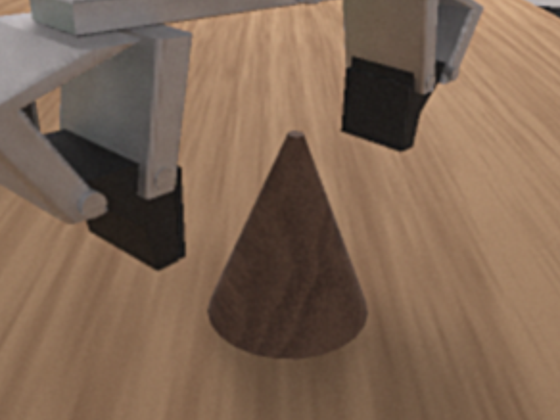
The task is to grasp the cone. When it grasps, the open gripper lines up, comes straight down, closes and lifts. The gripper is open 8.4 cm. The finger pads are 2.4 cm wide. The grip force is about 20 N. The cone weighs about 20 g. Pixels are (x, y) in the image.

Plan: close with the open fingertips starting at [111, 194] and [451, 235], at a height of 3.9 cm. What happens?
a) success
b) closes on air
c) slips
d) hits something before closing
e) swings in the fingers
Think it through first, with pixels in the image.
Way in: clear.
The fingers overlap it by 0.7 cm from their tips.
They meet a corner or a slope.
That's too steep for friction to hold.
Answer: c
